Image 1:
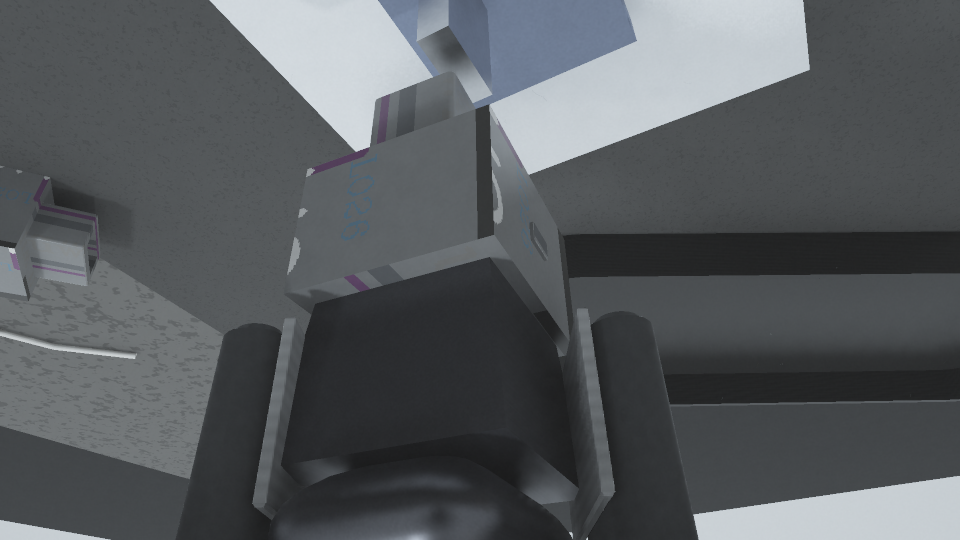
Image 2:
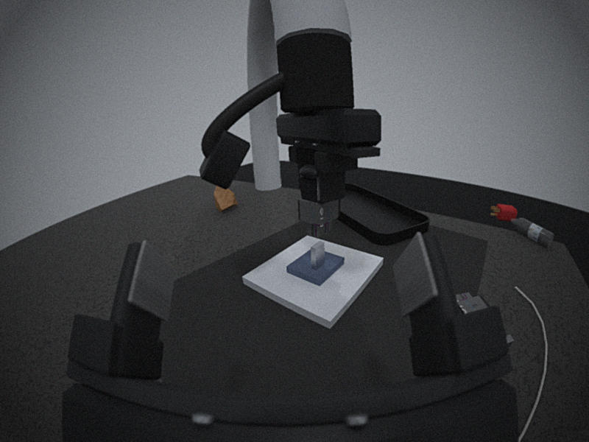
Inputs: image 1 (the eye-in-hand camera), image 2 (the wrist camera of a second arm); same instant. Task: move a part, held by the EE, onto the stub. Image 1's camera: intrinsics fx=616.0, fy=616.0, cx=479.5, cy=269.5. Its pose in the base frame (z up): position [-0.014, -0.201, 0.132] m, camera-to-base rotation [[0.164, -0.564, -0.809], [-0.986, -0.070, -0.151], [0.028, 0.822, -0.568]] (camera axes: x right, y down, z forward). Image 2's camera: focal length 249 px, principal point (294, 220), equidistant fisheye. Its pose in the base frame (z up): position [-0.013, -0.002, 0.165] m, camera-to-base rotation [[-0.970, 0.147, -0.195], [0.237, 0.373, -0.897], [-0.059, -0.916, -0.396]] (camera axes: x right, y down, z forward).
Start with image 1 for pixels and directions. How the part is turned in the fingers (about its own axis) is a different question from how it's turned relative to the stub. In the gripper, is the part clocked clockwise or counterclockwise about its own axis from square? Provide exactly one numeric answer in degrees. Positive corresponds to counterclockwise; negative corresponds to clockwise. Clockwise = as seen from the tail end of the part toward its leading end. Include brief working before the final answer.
Across its leading end, its midline runs from (410, 149) to (485, 123)
Square in the fingers, that would run from (405, 138) to (488, 136)
So it's rolled about 23° counterclockwise
So: 23
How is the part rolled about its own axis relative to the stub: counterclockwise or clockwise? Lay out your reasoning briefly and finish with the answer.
Across its leading end, its midline runs from (410, 149) to (485, 123)
Matched to the stub, that would run from (412, 151) to (484, 122)
So it's rolled about 4° clockwise
So: clockwise
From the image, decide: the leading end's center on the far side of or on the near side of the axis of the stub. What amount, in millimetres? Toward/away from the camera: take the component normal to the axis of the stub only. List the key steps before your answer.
Image 1: leading end at (447, 137), stub at (456, 69)
Image 2: leading end at (319, 231), stub at (317, 244)
Let g be the gap along the axis, d the offset away from image 1's camera, and s the offset to the right in image 1
s ≈ -1.5 mm
In image 1 it looks 10.3 mm out along the axis: 0.61 g + 0.8 d + 0.01 s = 10.3
In image 2 it looks 12.6 mm out along the axis: 0.87 g + 0.21 d + 0.44 s = 12.6
Solving: g = 14.9 mm, d = 1.6 mm
So: far side, 1.6 mm
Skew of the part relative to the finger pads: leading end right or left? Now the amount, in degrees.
right, 1°
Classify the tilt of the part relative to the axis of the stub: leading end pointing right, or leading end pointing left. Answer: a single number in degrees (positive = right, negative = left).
1
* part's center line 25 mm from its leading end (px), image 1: (444, 266)
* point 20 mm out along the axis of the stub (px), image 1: (457, 152)
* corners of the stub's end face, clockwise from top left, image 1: (416, 41), (448, 25), (492, 94), (463, 107)
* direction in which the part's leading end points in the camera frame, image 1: [-0.02, -0.83, 0.56]
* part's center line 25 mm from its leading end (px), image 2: (319, 207)
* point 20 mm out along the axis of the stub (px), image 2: (317, 226)
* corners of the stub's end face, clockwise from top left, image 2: (310, 247), (319, 240), (324, 242), (315, 248)
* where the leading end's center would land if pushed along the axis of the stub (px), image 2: (319, 244)
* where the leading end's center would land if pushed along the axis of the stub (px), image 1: (447, 77)
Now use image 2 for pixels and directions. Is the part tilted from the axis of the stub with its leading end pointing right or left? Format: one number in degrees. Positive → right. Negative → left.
-1
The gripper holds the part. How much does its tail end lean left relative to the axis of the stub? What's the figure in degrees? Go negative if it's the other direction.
-1
